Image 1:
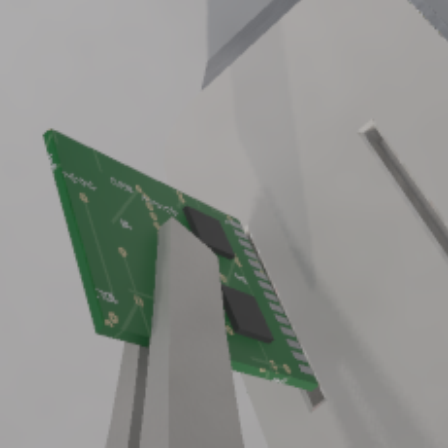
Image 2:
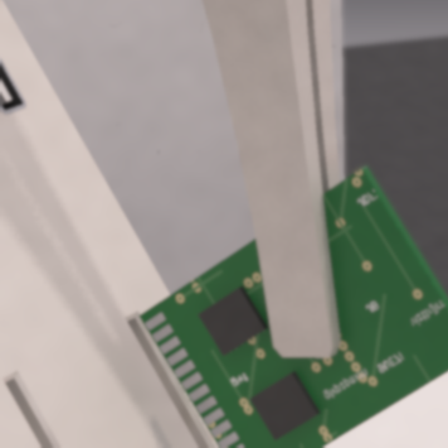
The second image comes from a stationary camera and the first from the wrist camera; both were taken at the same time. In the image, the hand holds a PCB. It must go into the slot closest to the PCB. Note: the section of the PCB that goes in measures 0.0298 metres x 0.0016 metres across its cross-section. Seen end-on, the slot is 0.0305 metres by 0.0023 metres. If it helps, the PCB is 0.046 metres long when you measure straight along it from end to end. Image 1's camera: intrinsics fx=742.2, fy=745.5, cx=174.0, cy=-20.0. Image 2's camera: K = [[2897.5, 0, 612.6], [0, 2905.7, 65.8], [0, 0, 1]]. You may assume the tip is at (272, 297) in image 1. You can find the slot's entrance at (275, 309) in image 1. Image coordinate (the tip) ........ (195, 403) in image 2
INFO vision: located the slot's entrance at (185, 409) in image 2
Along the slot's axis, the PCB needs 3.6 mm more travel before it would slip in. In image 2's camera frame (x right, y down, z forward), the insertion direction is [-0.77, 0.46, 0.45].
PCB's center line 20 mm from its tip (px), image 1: (196, 268)
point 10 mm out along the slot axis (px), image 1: (239, 296)
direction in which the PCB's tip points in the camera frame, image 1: [0.63, 0.48, 0.62]
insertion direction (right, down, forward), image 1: [0.65, 0.48, 0.59]
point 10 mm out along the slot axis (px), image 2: (234, 380)
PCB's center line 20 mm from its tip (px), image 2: (291, 342)
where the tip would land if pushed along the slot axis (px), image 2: (177, 413)
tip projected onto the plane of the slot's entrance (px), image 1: (284, 302)
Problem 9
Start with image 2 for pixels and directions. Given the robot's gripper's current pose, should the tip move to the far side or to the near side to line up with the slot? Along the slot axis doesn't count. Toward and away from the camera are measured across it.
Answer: far side
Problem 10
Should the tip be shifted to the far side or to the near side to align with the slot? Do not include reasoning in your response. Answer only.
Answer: far side
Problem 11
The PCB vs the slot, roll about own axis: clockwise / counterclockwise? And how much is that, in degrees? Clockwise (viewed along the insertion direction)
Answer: 1° counterclockwise
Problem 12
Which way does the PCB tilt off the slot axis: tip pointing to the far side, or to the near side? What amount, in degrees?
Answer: 1° to the far side
